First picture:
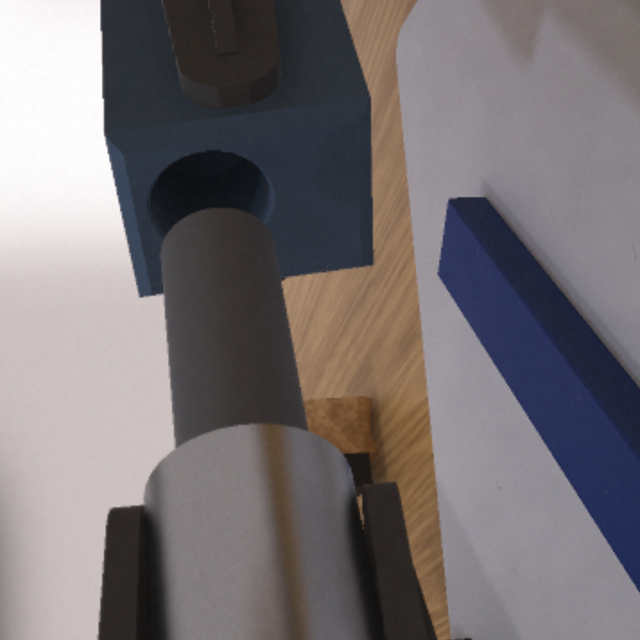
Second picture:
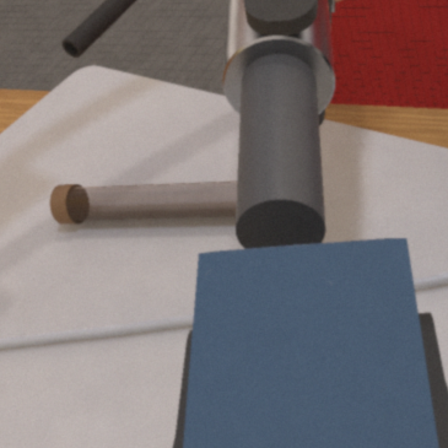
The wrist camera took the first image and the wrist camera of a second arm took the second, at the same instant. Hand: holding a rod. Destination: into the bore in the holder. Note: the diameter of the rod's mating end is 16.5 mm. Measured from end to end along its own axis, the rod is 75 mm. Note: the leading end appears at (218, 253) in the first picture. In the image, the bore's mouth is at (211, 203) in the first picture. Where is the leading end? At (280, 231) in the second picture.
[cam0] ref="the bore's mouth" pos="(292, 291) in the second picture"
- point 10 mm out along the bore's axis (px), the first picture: (216, 245)
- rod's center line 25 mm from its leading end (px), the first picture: (234, 378)
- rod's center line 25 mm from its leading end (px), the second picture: (279, 141)
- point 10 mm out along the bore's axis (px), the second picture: (291, 247)
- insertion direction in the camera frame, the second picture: [0.05, 0.75, -0.66]
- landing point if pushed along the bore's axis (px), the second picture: (281, 292)
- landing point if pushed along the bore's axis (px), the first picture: (210, 193)

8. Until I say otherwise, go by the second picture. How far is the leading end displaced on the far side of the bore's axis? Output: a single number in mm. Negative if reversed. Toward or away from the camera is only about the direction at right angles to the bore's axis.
0.2

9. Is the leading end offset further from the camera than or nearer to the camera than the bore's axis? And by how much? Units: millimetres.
further, 0.2 mm

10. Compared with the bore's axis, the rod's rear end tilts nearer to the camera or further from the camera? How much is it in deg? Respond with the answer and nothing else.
0°

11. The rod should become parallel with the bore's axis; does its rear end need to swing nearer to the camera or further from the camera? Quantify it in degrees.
0°
